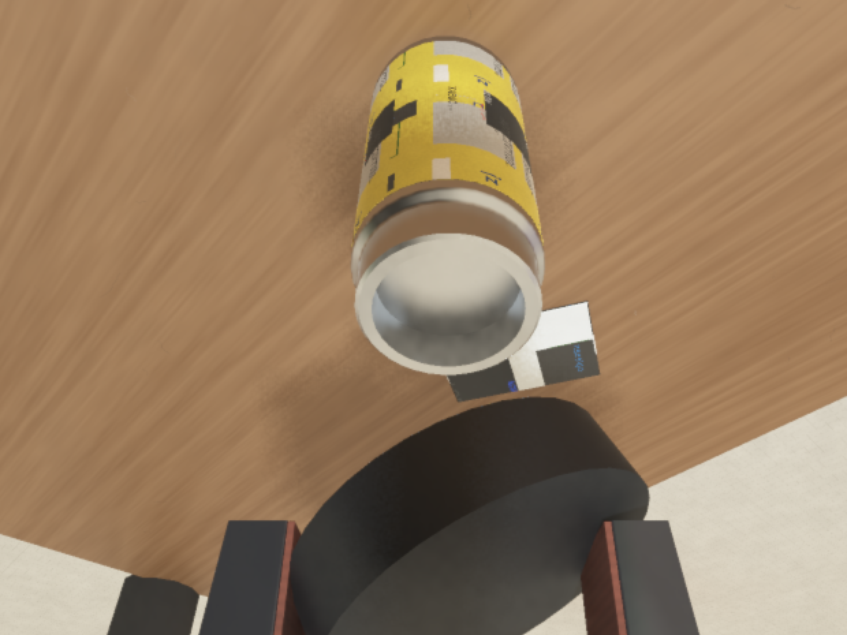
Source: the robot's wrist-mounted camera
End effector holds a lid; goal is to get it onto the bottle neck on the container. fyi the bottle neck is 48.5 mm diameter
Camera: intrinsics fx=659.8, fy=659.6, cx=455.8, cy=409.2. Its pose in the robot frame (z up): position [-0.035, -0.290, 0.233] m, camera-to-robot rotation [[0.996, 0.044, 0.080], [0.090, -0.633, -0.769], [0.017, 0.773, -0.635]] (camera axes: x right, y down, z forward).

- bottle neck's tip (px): (448, 314)
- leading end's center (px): (454, 519)
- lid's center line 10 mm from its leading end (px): (484, 571)
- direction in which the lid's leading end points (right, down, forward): [-0.45, -0.69, 0.56]
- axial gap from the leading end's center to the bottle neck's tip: 74.1 mm
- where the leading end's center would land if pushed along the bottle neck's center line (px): (449, 238)
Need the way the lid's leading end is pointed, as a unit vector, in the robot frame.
[-0.44, -0.03, -0.90]
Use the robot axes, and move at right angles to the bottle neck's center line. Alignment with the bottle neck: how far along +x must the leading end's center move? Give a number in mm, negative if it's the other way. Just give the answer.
+1.7
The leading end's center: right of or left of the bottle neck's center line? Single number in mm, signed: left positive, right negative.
-0.5
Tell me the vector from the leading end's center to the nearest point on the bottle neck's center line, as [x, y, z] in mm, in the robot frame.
[1.7, -23.4, 0.0]
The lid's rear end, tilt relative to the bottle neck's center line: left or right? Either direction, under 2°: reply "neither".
right
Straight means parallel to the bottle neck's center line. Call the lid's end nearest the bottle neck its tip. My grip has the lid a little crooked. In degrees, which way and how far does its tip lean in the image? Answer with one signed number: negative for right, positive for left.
26°
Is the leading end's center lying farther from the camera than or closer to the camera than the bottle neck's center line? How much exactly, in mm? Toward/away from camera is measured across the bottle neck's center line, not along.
closer, 23.4 mm
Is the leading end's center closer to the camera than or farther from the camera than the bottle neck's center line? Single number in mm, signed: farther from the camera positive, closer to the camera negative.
-23.4
